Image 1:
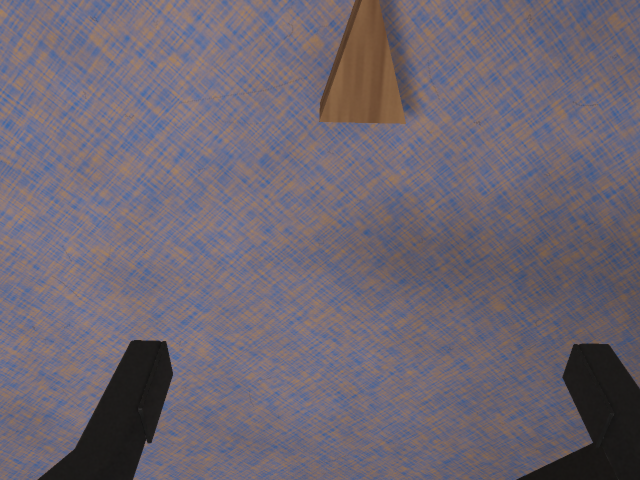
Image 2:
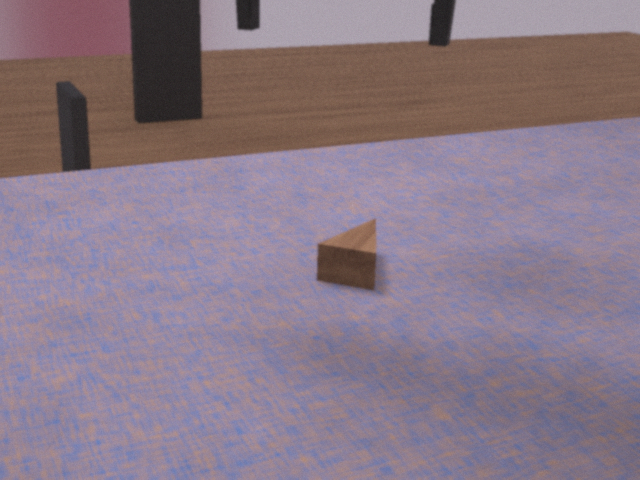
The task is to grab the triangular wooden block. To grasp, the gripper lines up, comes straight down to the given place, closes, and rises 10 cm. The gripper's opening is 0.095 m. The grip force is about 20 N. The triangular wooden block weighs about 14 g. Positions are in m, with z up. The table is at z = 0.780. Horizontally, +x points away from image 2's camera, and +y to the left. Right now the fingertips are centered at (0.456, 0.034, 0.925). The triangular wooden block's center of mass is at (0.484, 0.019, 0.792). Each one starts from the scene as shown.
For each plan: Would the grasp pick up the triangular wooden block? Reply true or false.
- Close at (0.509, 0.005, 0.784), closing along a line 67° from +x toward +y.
true
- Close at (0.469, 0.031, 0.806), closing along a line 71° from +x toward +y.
false
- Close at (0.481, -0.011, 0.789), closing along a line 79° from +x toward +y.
true
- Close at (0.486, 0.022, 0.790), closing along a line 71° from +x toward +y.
true
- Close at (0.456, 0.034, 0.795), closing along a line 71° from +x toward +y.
false
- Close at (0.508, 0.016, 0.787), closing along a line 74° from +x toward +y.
true
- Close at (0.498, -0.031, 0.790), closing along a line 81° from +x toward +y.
false
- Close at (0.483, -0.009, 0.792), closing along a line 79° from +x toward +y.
true
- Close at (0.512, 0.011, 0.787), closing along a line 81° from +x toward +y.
true
